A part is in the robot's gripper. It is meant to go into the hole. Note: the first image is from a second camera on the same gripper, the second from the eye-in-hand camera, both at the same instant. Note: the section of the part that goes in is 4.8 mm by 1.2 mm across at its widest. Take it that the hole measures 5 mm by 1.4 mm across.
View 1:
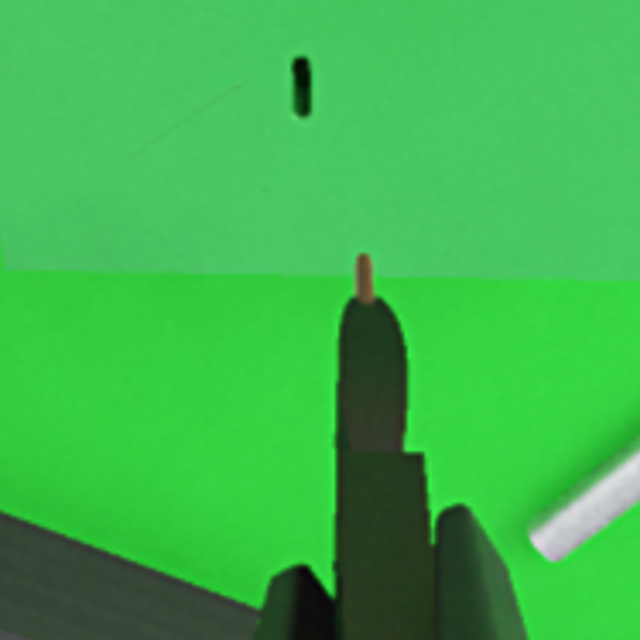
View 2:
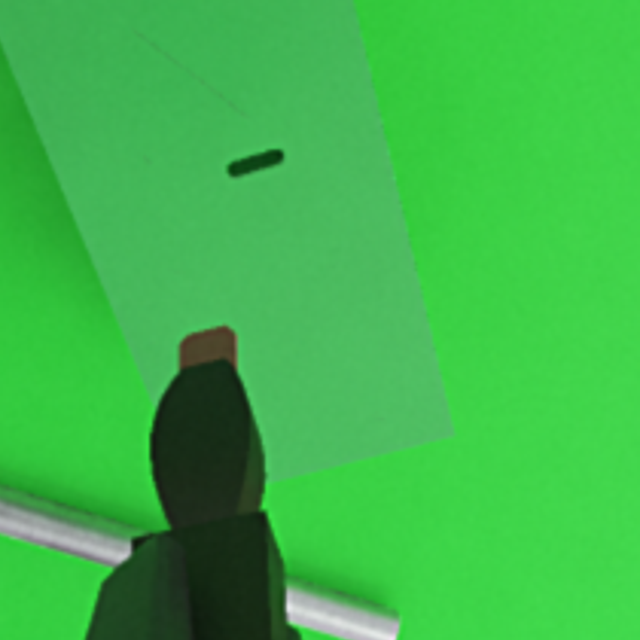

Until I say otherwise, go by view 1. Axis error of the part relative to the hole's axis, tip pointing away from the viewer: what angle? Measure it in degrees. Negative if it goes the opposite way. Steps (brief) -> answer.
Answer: If it were straight, the part would be seen about 33° from end-on
It's seen about 34° from end-on
Its tail end leans 34 - 33 = 1° away from the viewer, so its tip points toward the viewer
Answer: -1
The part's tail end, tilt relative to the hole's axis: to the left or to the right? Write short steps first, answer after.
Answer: Tip at [362, 275]
30 mm back along its center line: [381, 574]
If it were straight, that would be at [359, 566]
The difference has a component of 22.6 px to the right
At about 17.48 px/mm, that's 22.6 / 17.48 = 1.3 mm
Its tail end leans asin(1.3 / 30) = 2° that way, so its tip points to the left
Answer: Right
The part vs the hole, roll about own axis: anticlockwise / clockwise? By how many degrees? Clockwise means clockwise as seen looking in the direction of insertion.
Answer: 2 deg clockwise
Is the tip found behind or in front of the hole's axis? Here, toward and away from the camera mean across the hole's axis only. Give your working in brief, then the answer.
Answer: View 1: tip at [362, 275], hole at [301, 88]
View 2: tip at [207, 334], hole at [255, 163]
Let g be the gap along the axis, d the offset away from view 1's camera, and s the offset to the right in view 1
s ≈ 5.0 mm
In view 1 it looks 12.1 mm out along the axis: 0.44 g + 0.9 d - 0.04 s = 12.1
In view 2 it looks -4.8 mm across the axis (right is positive): -0.99 d + 0.17 s = -4.8
Solving: g = 16.3 mm, d = 5.7 mm
Answer: Behind
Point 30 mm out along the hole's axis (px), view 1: [284, 315]
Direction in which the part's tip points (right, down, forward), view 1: [-0.05, -0.72, 0.69]
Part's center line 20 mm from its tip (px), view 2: [208, 504]
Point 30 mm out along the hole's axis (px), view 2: [270, 364]
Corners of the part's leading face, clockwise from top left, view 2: [183, 334], [228, 323], [231, 333], [186, 344]
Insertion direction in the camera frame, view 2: [-0.01, -0.71, 0.71]
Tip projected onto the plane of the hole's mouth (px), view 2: [205, 232]
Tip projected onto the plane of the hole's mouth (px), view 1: [363, 161]
